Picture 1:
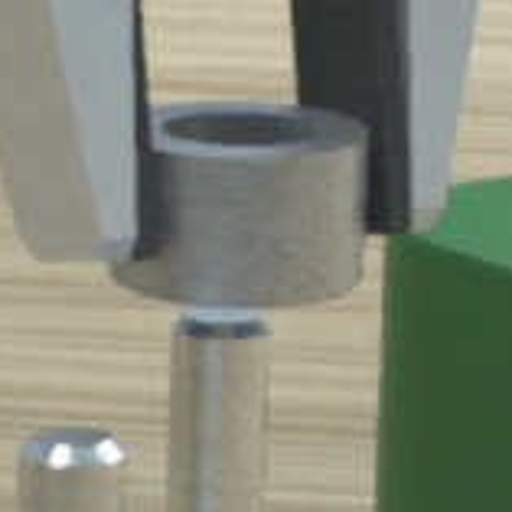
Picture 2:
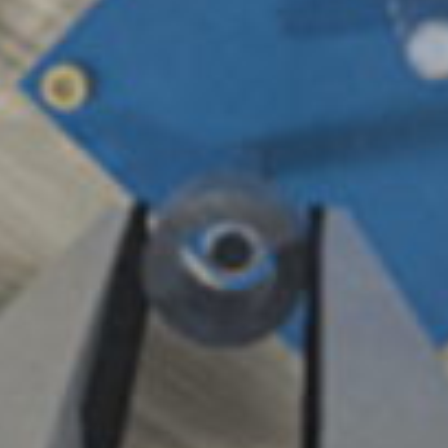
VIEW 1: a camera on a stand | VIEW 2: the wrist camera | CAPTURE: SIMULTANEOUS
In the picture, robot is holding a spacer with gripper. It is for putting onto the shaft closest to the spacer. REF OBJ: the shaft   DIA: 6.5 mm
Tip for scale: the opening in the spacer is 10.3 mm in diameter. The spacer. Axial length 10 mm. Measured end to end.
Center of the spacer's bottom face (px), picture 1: (235, 277)
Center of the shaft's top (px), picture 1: (221, 314)
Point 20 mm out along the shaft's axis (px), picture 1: (231, 17)
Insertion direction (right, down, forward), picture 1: [-0.05, 0.99, 0.16]
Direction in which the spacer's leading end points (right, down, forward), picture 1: [-0.05, 0.98, 0.17]
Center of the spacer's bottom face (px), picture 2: (230, 244)
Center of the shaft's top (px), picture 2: (232, 251)
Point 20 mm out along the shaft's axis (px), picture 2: (219, 309)
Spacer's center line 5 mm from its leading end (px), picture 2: (227, 257)
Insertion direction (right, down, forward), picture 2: [-0.01, -0.26, 0.97]
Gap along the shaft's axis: 2.9 mm
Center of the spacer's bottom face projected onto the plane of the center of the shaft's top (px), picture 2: (231, 237)
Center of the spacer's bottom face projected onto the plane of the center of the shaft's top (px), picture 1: (233, 320)

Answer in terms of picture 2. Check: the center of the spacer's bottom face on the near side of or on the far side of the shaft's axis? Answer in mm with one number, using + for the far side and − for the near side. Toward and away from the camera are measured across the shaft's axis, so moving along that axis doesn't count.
-1.6

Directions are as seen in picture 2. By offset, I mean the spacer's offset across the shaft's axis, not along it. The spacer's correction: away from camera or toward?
Away from the camera.

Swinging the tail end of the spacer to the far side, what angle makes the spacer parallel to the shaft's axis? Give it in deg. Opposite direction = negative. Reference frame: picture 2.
0

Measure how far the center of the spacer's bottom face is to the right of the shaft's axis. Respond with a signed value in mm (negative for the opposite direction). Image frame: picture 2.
-0.4

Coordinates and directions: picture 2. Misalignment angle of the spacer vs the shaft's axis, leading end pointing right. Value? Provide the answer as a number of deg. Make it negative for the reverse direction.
0
